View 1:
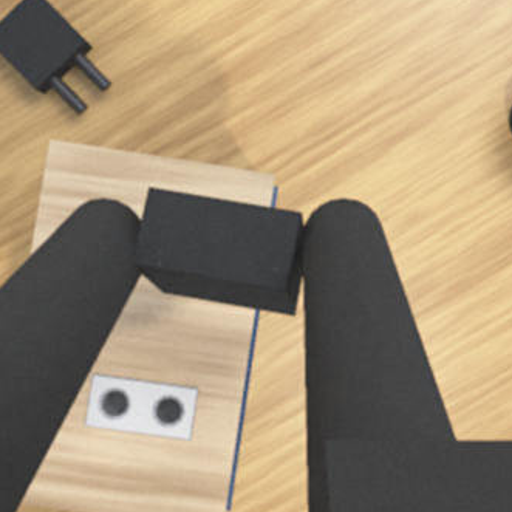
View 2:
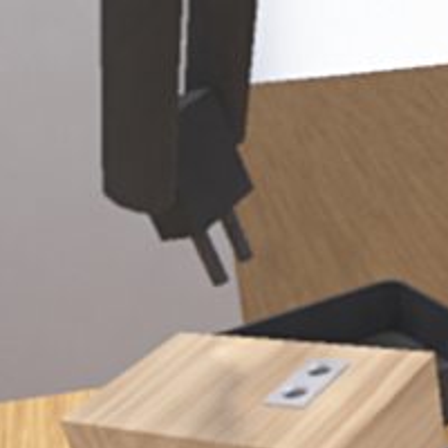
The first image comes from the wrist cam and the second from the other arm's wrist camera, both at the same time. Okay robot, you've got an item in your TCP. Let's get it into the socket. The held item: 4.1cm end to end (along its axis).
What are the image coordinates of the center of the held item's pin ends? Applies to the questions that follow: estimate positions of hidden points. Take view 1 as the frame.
(244, 286)

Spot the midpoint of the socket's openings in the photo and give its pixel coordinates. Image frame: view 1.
(141, 407)

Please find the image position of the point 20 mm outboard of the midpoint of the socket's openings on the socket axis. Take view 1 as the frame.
(130, 417)

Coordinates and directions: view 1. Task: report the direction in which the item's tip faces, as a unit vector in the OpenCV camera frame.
[0.05, 0.22, 0.97]

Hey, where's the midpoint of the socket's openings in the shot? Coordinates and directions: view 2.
(306, 380)

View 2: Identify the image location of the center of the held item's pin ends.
(233, 270)

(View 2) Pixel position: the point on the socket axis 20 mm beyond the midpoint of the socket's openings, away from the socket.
(290, 303)

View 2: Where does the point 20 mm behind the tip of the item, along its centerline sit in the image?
(200, 197)

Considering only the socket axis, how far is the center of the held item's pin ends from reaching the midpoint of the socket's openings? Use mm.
20 mm

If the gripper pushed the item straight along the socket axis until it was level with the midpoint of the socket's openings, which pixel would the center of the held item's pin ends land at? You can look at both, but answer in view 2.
(250, 340)

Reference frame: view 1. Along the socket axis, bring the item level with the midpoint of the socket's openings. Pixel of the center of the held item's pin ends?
(244, 289)

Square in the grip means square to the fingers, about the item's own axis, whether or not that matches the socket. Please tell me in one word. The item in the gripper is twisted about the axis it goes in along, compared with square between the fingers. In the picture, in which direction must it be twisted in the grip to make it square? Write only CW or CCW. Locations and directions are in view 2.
CCW

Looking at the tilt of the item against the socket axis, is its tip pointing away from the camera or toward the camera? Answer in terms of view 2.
away

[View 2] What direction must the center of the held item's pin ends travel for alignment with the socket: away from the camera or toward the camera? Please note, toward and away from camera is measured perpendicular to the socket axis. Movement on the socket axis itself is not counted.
toward

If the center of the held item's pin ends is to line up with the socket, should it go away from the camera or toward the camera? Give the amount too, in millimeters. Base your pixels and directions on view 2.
toward, 33 mm

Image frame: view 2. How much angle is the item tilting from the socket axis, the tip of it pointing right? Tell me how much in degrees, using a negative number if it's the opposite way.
11

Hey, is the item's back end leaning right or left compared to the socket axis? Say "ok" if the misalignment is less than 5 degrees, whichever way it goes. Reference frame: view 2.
left
